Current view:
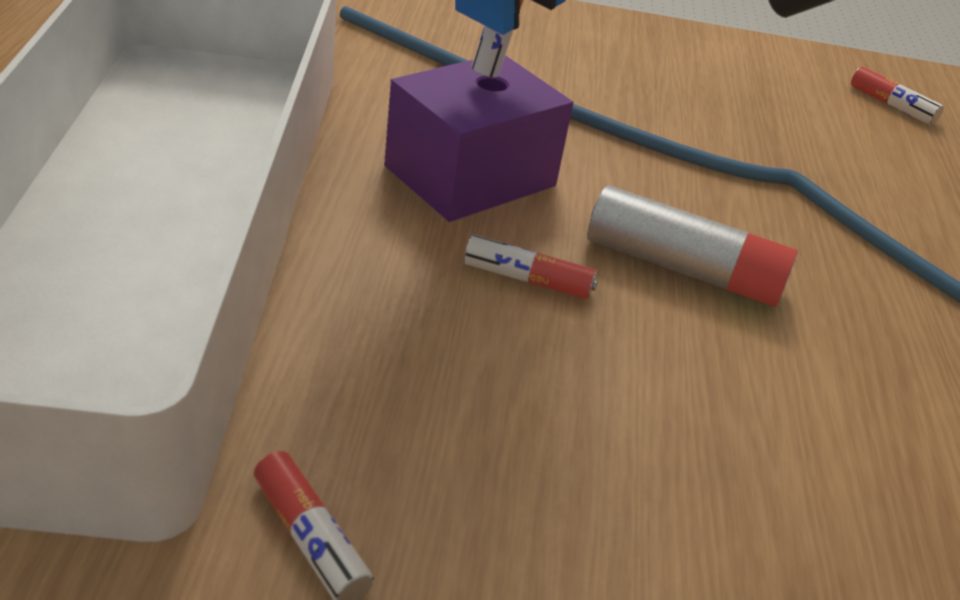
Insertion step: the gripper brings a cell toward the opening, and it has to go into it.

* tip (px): [484, 71]
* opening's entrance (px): [492, 83]
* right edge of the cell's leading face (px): [497, 76]
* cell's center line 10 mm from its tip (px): [493, 45]
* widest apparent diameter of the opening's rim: 29 px
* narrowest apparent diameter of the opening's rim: 14 px
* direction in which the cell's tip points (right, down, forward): [-0.30, 0.82, 0.48]
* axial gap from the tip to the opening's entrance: 5.9 mm
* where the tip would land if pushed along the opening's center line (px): [482, 86]
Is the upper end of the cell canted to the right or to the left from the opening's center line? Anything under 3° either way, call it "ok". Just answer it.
right
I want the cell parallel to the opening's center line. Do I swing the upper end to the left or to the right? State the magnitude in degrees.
left, 10°
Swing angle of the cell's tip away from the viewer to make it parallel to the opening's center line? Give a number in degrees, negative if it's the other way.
10
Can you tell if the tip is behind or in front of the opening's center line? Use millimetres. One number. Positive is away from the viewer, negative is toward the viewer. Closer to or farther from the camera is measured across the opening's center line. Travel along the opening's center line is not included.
-3.8
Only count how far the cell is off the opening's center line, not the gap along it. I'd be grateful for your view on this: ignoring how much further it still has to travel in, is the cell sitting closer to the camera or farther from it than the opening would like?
closer
